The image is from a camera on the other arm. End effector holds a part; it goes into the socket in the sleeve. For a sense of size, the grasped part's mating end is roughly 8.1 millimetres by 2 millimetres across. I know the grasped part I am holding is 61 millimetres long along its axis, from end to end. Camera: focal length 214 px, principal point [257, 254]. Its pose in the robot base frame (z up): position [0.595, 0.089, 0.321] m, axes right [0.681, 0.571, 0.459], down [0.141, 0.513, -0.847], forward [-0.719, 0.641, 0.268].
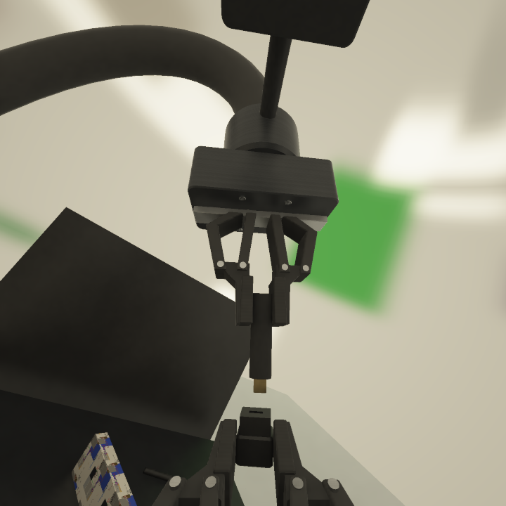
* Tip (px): [259, 392]
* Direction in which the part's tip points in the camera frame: [-0.03, 0.97, -0.23]
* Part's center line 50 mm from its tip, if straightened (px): [261, 310]
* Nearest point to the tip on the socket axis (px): [256, 392]
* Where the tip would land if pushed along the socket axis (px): [259, 411]

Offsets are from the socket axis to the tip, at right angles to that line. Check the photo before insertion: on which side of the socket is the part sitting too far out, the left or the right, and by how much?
The right, 2.1 mm

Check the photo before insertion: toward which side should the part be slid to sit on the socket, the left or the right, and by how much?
The left, 2.1 mm

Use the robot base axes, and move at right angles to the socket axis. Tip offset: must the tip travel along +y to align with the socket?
No

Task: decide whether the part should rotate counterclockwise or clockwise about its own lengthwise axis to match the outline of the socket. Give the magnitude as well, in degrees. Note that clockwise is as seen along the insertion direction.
Hard to tell from this view: somewhere between 9.0 deg clockwise and 27.0 deg counterclockwise. I'd look again from closer, or from another side.

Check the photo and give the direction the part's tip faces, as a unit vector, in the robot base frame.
[0.28, 0.34, -0.90]

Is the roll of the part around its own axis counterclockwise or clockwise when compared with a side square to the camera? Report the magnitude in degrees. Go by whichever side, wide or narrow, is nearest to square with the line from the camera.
Hard to tell from this view: probably between 10.0 deg clockwise and 27.0 deg counterclockwise. A closer look or another angle would help.

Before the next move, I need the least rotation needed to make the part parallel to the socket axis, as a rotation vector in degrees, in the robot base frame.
[0, 0, 0]

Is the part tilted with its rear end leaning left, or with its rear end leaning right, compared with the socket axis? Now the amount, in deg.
0.0 deg

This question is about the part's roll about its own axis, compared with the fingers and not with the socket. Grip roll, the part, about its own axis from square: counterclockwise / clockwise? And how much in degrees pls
Hard to tell from this view: somewhere between 41.0 deg clockwise and 5.0 deg clockwise. I'd look again from closer, or from another side.
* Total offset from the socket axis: 2.1 mm
